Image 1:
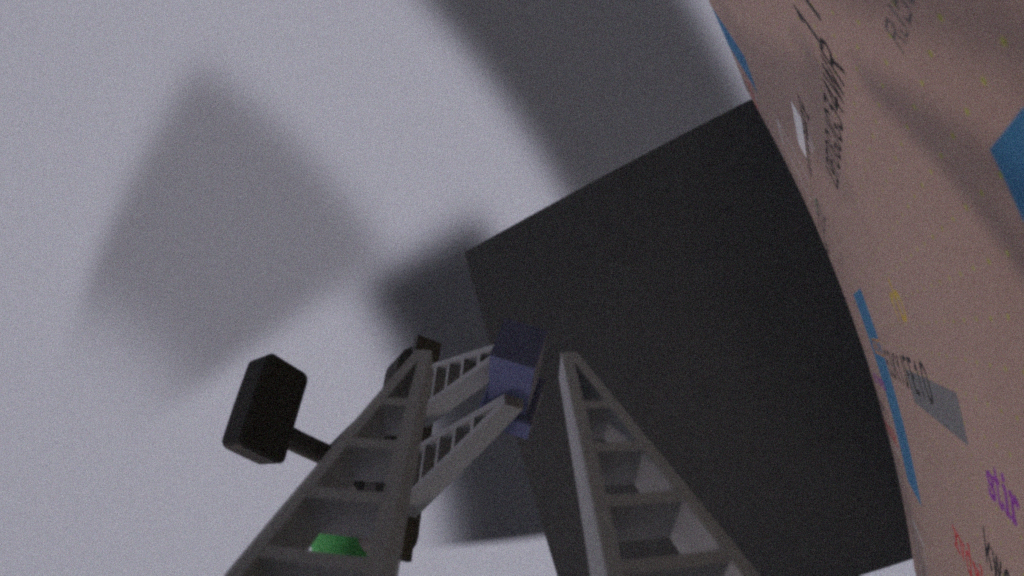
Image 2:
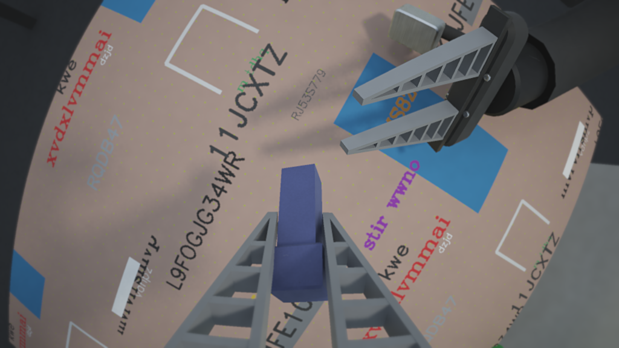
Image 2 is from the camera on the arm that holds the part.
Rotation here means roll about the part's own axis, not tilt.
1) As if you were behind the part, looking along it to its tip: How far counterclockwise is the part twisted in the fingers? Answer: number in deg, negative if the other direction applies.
15
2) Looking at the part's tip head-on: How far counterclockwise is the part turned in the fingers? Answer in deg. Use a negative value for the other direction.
-15
